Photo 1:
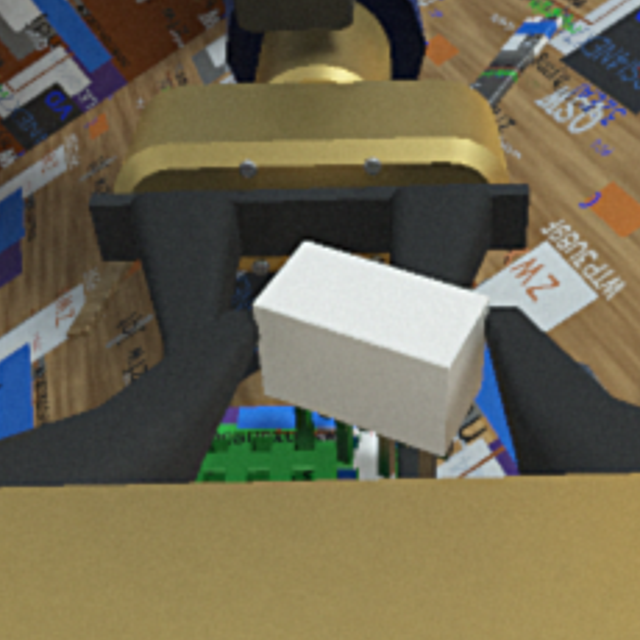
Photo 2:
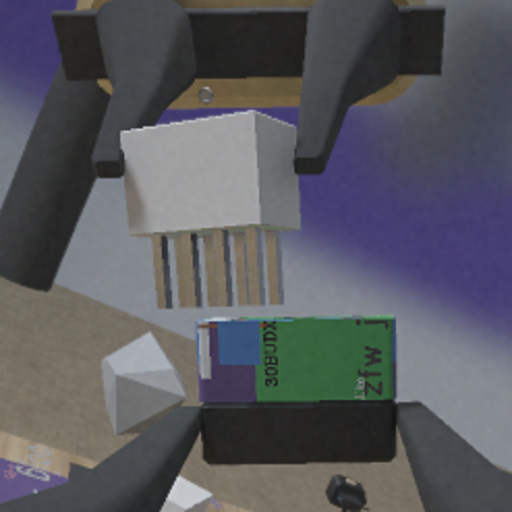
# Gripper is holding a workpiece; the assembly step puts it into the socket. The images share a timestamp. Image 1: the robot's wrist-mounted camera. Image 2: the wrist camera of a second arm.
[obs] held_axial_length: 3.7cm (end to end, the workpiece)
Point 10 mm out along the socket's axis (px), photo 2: (297, 271)

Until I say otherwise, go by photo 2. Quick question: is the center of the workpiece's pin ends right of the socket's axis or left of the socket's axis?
Left

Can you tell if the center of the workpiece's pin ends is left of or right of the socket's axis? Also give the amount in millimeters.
17.2 mm left
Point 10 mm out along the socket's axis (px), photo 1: (275, 423)
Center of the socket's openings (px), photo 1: (281, 459)
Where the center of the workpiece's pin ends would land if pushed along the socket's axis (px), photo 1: (375, 458)
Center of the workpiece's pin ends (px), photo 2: (220, 306)
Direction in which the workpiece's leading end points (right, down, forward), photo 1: [-0.03, 0.71, 0.70]
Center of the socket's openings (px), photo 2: (299, 318)
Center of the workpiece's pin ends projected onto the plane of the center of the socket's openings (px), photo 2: (221, 319)

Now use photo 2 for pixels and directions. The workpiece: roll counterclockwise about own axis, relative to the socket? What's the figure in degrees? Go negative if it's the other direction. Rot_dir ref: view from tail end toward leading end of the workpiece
-25

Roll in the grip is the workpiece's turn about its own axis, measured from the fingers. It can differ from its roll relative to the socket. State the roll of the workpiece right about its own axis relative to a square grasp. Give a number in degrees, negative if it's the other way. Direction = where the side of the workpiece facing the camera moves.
-25

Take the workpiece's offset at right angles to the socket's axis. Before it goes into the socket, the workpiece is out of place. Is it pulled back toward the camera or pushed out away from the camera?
Pushed out
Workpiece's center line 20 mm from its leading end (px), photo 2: (214, 213)
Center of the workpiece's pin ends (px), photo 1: (375, 449)

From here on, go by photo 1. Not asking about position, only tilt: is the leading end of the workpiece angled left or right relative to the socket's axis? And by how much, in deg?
1° left
